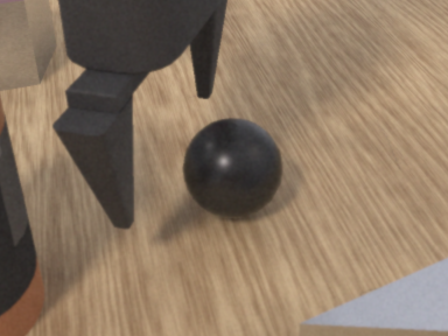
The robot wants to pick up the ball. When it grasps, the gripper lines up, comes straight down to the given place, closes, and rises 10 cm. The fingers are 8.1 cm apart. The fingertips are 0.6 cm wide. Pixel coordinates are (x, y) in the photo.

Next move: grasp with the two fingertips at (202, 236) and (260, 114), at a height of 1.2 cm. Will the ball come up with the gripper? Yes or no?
Yes
